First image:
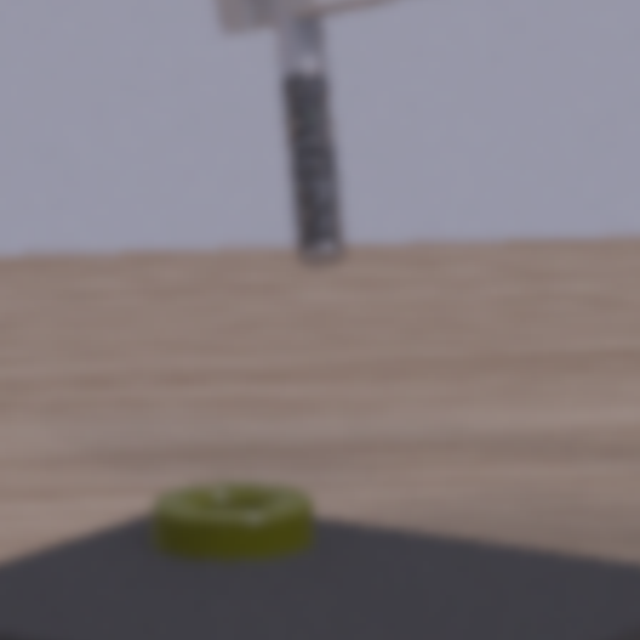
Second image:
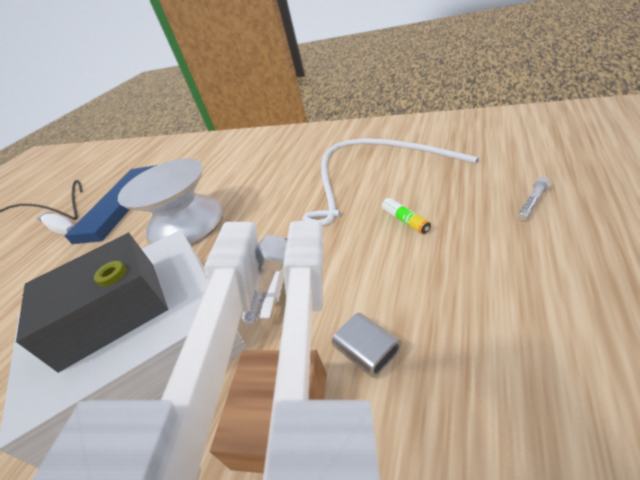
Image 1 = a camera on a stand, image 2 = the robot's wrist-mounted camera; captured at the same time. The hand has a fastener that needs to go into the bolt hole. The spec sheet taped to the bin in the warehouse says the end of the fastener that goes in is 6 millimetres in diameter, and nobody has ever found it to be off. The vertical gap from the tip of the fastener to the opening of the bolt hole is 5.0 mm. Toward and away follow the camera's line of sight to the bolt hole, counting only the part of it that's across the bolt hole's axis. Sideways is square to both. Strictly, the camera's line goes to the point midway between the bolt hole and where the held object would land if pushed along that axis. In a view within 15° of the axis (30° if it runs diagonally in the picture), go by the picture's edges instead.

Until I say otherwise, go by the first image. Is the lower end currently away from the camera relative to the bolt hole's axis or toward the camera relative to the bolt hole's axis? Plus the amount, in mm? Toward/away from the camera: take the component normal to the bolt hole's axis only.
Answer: away, 102 mm
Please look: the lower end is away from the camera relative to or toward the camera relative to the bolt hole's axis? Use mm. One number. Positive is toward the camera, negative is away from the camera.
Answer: -102
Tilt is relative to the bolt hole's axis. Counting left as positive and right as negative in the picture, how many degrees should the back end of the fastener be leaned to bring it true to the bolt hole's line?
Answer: -4°
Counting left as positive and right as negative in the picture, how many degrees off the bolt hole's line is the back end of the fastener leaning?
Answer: 4°
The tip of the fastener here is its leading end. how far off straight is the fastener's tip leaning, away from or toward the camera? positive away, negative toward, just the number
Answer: -32°
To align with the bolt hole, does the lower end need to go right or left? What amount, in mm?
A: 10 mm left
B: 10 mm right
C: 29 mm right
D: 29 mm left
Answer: A
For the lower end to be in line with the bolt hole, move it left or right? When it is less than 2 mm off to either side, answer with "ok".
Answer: left
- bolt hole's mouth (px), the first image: (232, 499)
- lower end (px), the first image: (322, 259)
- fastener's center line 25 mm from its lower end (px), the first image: (303, 66)
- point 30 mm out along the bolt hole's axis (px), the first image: (226, 184)
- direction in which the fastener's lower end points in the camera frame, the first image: [0.09, 0.95, -0.31]
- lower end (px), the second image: (249, 316)
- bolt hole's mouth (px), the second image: (107, 270)
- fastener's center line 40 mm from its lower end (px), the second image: (272, 255)
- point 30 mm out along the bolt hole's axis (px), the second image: (70, 228)
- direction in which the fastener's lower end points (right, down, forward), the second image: [-0.31, 0.62, 0.72]
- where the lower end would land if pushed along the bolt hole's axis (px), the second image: (254, 324)
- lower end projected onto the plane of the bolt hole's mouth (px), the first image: (323, 301)
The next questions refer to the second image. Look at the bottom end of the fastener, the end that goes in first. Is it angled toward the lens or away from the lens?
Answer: away
